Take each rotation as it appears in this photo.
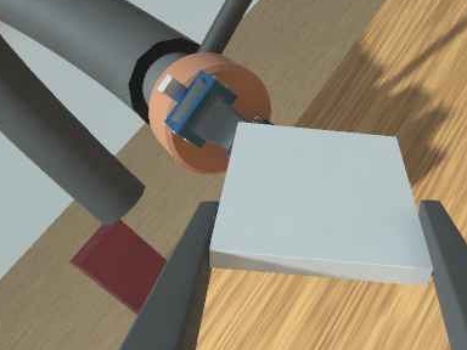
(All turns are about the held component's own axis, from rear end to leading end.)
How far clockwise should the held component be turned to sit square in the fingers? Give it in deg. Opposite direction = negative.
-7
